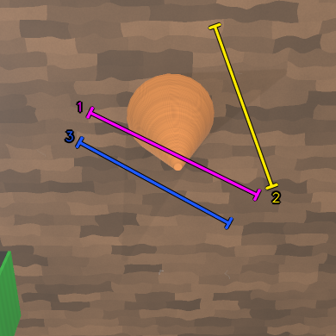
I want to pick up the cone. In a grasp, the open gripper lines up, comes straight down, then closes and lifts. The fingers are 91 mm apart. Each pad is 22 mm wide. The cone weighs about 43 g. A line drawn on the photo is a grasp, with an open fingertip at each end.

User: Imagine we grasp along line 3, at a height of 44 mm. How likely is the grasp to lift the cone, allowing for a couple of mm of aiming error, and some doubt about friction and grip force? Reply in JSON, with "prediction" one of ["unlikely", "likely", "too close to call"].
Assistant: {"prediction": "unlikely"}
